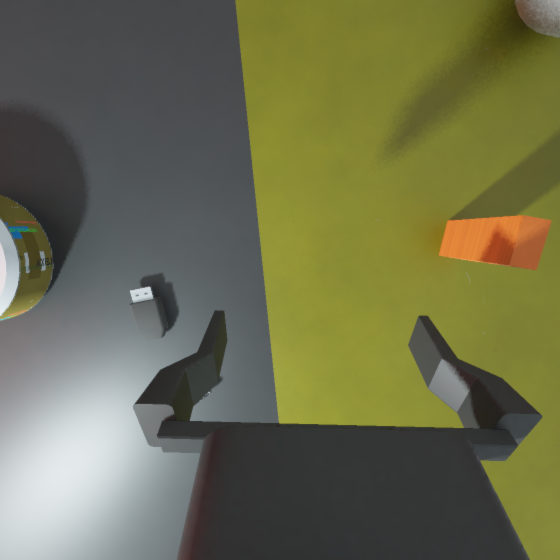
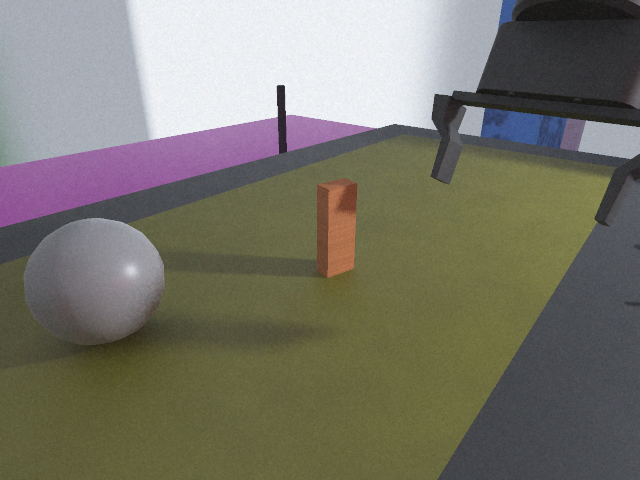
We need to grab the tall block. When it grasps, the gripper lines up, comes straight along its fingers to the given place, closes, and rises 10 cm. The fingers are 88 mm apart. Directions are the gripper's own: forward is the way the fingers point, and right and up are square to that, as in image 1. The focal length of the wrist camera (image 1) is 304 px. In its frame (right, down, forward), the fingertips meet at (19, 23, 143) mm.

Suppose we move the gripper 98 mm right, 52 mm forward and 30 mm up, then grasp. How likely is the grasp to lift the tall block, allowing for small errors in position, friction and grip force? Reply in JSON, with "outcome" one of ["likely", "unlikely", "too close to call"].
{"outcome": "likely"}

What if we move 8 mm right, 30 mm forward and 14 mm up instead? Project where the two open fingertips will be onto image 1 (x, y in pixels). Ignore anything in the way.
(249, 267) and (415, 272)

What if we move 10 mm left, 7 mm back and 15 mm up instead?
(196, 310) and (404, 315)

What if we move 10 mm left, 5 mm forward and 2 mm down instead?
(208, 322) and (388, 327)

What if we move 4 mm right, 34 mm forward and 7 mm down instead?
(242, 296) and (395, 300)
